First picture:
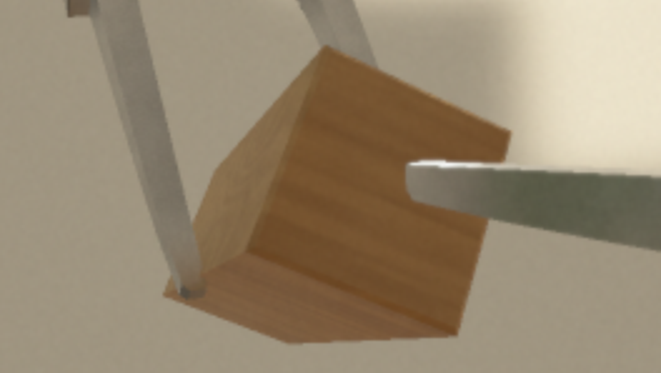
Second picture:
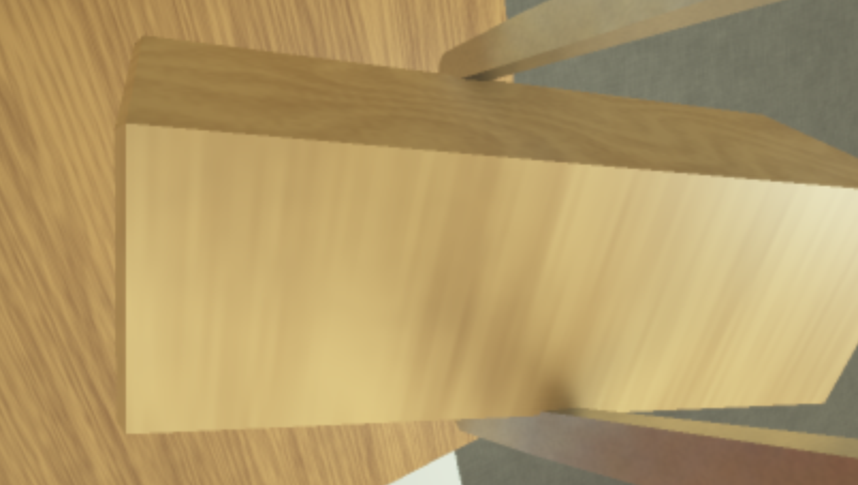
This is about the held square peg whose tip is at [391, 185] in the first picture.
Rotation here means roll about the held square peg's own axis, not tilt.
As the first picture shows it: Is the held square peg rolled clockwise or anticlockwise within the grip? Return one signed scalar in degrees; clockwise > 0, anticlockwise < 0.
30
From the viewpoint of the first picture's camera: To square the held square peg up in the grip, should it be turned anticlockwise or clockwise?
anticlockwise
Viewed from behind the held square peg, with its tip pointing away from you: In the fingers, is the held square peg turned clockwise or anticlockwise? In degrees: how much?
30° anticlockwise
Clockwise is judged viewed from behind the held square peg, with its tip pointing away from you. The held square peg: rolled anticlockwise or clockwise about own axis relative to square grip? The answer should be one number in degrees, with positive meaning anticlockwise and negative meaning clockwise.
30
